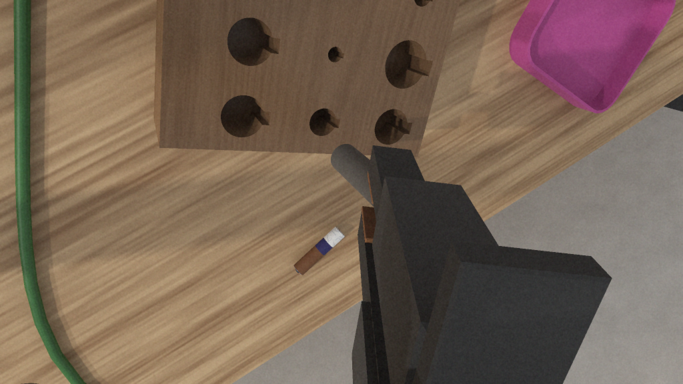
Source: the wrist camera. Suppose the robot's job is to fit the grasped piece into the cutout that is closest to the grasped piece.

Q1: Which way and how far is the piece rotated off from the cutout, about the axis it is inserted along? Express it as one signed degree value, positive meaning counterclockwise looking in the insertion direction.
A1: +4°
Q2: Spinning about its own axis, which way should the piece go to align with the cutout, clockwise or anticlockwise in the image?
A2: It should go clockwise.
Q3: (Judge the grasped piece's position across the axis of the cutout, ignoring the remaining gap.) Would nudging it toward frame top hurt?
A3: No
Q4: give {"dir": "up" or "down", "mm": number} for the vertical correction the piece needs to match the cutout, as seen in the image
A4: {"dir": "up", "mm": 7.6}
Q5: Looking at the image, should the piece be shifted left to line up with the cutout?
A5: No
